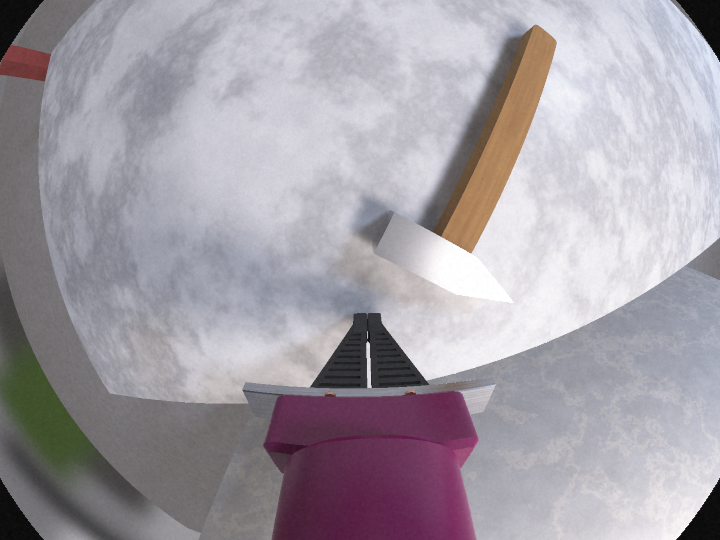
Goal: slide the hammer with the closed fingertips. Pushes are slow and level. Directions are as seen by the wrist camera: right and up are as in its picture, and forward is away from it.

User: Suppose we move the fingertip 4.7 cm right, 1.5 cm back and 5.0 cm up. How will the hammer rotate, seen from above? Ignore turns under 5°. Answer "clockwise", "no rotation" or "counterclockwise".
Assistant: no rotation

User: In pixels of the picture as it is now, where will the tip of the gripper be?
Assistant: [440, 244]

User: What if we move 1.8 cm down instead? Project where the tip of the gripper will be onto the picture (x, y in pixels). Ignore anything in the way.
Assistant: [367, 343]
